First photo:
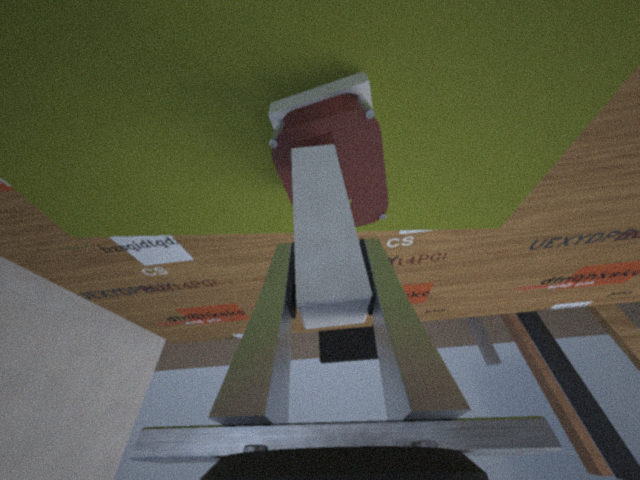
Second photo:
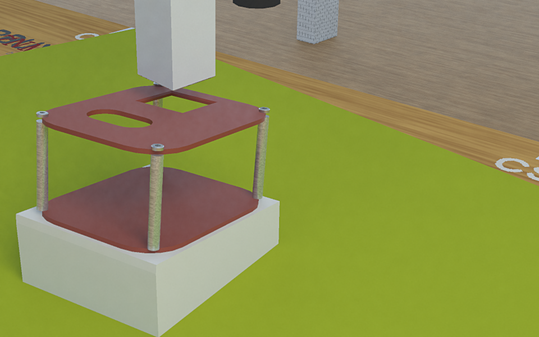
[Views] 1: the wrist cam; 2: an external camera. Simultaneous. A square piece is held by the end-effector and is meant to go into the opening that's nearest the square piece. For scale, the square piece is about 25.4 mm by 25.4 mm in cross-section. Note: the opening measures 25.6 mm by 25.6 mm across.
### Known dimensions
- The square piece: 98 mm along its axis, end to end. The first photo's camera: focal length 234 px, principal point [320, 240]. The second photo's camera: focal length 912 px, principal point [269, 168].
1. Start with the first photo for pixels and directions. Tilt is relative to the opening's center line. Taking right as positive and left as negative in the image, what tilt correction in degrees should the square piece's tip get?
5°
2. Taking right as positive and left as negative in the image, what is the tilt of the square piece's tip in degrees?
-5°
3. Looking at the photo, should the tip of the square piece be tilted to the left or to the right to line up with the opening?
To the right.
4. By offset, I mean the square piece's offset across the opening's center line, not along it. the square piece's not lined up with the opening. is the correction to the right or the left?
to the right
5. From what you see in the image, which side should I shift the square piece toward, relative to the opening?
The right
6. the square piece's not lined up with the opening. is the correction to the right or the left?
to the right
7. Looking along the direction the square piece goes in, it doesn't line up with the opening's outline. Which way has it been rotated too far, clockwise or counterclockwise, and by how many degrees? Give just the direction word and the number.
clockwise 13
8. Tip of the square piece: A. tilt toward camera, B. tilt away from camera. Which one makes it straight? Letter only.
B
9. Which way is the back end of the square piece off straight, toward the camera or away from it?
Away from the camera, by 8°.
